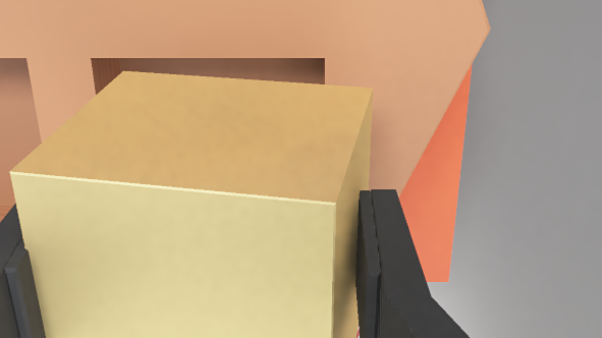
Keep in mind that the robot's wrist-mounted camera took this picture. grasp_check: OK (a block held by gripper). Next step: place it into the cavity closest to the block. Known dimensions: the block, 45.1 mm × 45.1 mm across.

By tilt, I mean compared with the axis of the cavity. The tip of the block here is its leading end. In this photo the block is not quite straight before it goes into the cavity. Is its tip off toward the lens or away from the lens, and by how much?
Toward the lens, 2°
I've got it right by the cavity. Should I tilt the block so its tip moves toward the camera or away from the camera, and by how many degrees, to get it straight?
Tip away from the camera, 2°
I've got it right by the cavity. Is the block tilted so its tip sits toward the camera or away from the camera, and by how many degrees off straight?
Tip toward the camera, 2°
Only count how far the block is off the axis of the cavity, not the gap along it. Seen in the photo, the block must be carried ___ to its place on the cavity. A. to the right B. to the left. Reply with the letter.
B
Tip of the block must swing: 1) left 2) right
1
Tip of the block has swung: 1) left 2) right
2
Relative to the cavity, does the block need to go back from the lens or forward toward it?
Back from the lens, 4.0 mm.
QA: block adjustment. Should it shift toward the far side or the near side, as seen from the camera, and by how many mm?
Far side, 4.0 mm
